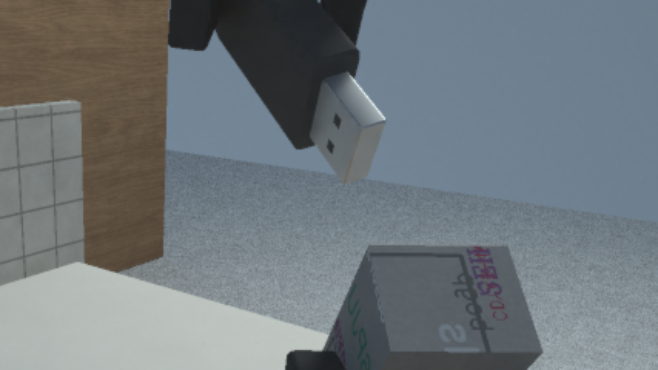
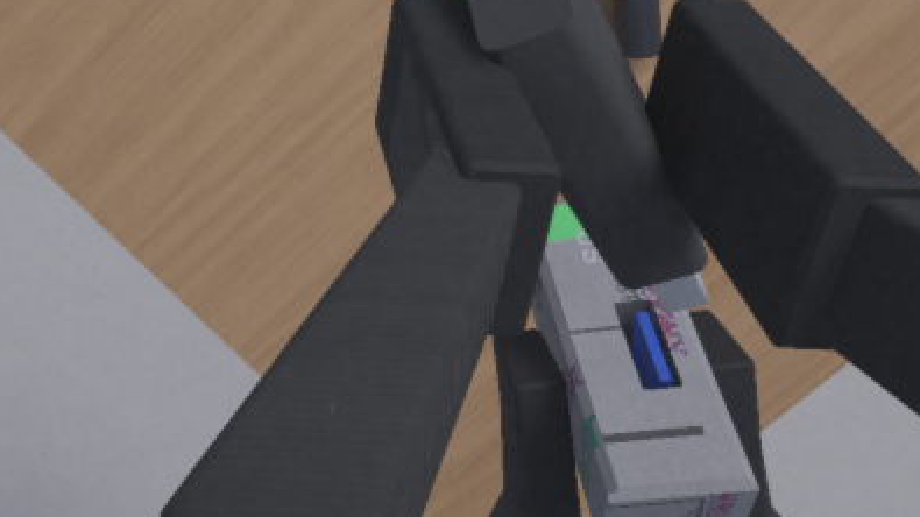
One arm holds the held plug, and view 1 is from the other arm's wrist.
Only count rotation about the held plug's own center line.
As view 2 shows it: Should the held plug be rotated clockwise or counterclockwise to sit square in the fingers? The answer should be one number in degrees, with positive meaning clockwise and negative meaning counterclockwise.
0
